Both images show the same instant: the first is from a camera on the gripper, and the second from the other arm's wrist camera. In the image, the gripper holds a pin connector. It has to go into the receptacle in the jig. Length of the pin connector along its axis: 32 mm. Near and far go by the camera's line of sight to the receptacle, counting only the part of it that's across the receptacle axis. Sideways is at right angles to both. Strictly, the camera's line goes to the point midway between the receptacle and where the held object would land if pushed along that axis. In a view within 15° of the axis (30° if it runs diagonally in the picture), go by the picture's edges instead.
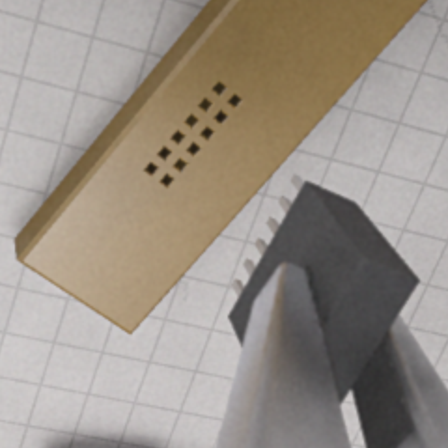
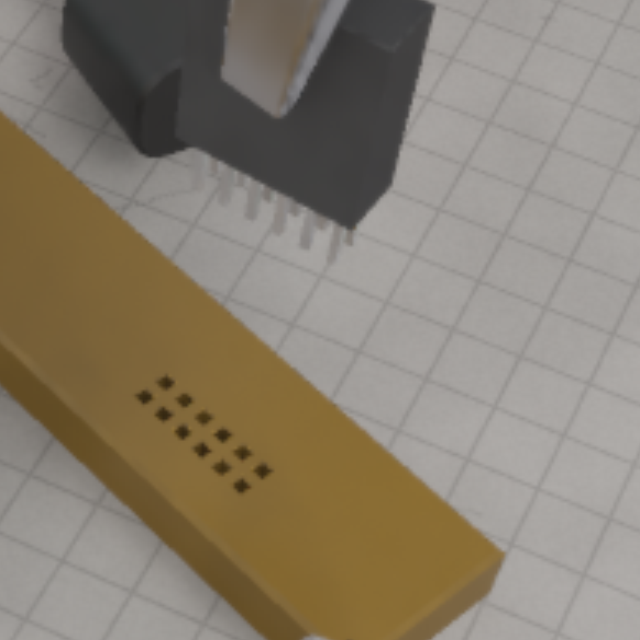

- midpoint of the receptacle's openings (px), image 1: [193, 135]
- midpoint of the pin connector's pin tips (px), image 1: [275, 235]
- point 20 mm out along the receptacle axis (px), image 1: [217, 179]
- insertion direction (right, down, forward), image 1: [-0.14, -0.45, 0.88]
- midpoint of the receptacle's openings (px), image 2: [202, 432]
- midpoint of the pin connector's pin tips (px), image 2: [273, 214]
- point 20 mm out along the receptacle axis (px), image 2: [218, 325]
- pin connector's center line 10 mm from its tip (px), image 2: [284, 146]
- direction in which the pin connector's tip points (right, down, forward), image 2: [-0.03, 0.49, 0.87]
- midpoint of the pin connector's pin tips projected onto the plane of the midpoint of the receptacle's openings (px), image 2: [240, 400]
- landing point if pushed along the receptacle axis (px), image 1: [226, 156]
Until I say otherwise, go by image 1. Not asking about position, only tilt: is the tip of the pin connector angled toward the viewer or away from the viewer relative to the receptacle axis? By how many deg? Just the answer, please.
0°
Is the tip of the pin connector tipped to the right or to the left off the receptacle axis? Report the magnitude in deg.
0°
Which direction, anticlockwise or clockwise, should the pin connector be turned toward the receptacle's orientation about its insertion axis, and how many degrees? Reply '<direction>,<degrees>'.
clockwise,14
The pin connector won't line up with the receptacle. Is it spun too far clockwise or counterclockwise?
It's spun 14° too far counterclockwise.
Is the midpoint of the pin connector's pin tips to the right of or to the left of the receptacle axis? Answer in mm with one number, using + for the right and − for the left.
3.1
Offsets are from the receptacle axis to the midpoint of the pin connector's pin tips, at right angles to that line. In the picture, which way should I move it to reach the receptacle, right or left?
left
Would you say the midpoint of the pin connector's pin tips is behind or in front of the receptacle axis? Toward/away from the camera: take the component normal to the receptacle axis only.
behind
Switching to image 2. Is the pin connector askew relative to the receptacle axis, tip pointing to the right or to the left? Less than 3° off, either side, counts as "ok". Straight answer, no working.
ok
